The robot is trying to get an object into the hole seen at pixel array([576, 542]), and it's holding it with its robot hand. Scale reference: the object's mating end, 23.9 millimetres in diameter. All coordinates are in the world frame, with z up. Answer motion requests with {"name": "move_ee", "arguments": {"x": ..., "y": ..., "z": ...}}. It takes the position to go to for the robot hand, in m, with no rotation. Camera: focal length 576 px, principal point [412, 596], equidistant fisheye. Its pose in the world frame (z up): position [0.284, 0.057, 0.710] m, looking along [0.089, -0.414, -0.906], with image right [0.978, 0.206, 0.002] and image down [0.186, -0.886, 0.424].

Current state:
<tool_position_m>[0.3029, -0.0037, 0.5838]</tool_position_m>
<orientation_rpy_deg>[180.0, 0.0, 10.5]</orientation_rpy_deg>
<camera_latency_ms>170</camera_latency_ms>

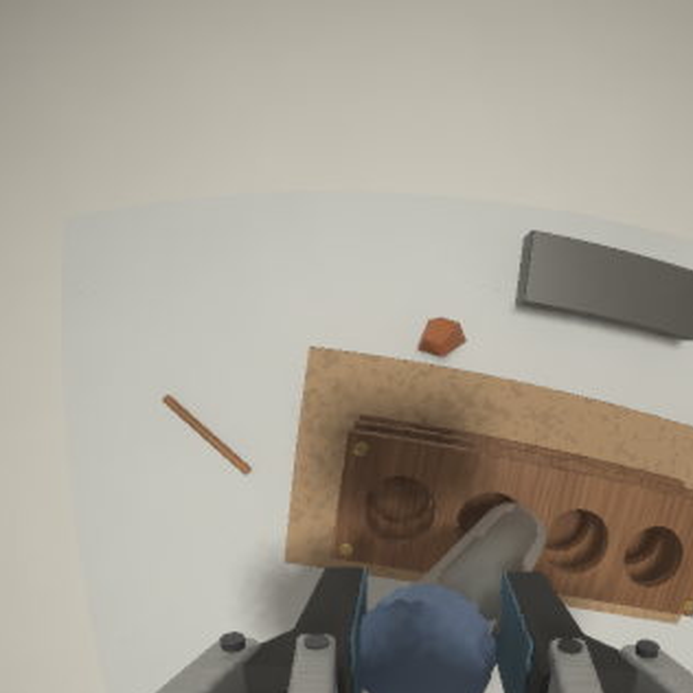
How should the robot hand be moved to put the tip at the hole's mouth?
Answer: {"name": "move_ee", "arguments": {"x": 0.3289, "y": -0.0026, "z": 0.5788}}
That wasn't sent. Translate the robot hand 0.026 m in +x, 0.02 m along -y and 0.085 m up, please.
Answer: {"name": "move_ee", "arguments": {"x": 0.3289, "y": -0.0237, "z": 0.6688}}
